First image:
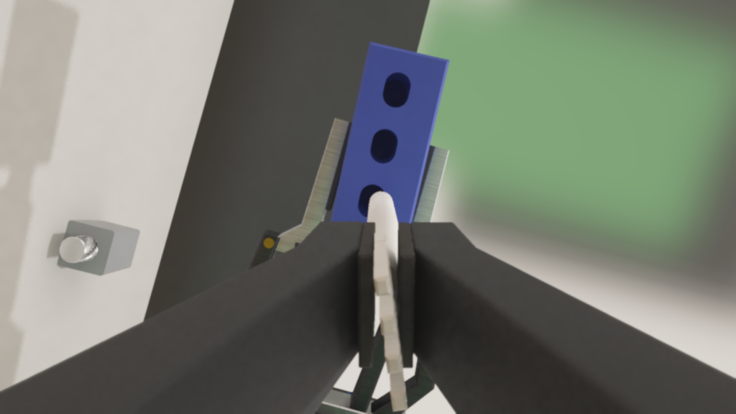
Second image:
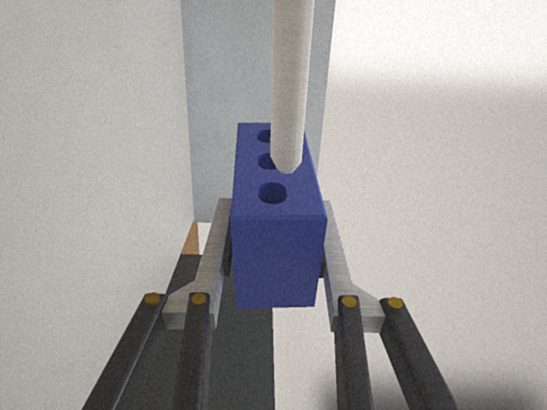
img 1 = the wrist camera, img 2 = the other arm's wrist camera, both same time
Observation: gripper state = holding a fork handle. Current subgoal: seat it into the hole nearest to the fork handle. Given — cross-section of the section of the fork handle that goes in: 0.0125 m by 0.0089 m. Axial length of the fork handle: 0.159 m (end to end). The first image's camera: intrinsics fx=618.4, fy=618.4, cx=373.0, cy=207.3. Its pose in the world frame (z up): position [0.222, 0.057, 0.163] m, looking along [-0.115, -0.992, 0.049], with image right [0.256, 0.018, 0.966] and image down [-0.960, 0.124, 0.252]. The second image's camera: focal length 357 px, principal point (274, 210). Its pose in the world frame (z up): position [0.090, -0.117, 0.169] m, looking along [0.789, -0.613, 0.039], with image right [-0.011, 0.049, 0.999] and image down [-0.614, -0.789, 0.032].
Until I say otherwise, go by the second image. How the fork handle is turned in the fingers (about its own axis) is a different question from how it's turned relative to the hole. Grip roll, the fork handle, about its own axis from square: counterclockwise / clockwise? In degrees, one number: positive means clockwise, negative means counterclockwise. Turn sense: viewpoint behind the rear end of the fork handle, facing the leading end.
-8
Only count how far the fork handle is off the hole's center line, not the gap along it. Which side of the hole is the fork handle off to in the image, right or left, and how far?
Right, 4 mm
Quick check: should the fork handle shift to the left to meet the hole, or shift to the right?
It should shift to the left.
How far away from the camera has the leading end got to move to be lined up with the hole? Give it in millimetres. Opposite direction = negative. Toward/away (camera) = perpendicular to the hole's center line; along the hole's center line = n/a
0
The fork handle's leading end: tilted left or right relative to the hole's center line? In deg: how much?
0°
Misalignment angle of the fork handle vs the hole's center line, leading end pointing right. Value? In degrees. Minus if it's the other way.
0
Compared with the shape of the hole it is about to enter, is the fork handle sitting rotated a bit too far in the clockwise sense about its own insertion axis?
No
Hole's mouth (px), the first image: (371, 201)
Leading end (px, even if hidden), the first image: (381, 206)
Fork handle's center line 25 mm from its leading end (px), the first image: (382, 214)
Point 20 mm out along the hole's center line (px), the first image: (371, 207)
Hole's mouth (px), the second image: (272, 192)
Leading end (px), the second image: (285, 168)
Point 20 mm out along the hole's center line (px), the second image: (273, 142)
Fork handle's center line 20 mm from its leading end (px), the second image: (288, 112)
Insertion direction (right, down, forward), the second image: [-0.02, 0.79, 0.61]
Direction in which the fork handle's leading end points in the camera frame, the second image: [-0.02, 0.79, 0.61]
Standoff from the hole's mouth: 10 mm
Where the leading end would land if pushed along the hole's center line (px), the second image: (283, 192)
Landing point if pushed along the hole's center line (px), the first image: (381, 203)
